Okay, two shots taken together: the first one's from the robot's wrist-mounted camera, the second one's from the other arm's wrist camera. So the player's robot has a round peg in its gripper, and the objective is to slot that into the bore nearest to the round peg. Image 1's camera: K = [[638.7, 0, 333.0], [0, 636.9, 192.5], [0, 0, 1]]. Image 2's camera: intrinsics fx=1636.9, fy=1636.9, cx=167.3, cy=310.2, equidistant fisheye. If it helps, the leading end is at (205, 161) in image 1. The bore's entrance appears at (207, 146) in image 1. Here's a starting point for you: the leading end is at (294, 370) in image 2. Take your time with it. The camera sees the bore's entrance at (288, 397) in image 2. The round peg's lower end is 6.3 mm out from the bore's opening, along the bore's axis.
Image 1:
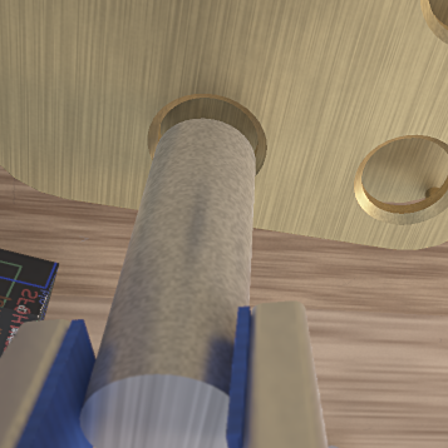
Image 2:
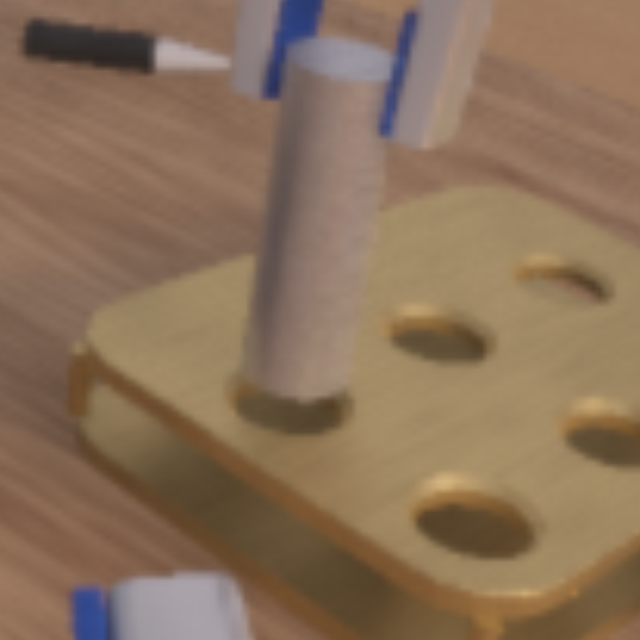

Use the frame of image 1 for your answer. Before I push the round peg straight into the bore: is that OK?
Yes. It's lined up and straight, so guide it straight in.
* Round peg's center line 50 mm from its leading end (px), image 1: (176, 345)
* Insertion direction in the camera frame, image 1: [-0.07, -0.59, 0.81]
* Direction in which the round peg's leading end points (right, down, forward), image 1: [-0.07, -0.59, 0.81]
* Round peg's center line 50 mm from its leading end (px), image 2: (334, 129)
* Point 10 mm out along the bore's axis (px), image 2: (296, 353)
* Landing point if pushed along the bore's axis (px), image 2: (289, 397)
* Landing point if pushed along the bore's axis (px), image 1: (208, 146)
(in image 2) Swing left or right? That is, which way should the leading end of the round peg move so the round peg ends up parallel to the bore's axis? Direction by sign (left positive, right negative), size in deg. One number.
0.0
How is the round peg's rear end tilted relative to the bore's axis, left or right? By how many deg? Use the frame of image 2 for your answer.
0.0 degrees
